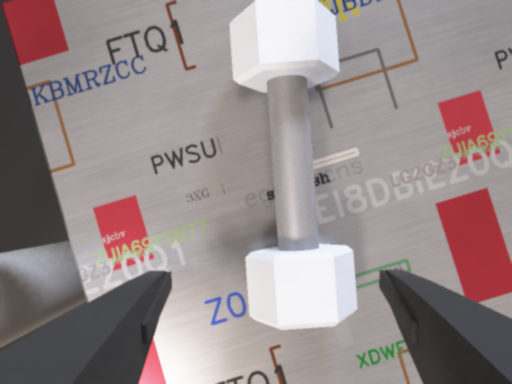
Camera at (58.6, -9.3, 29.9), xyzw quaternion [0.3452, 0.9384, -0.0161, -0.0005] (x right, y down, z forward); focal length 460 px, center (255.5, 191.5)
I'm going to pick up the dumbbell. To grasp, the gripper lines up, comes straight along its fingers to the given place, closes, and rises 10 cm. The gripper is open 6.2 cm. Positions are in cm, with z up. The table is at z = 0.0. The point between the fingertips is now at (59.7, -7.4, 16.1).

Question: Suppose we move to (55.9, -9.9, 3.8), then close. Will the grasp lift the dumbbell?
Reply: No.

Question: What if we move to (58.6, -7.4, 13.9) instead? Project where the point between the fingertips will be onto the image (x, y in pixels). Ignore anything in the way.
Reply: (296, 249)

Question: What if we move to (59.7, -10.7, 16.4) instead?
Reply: (202, 194)
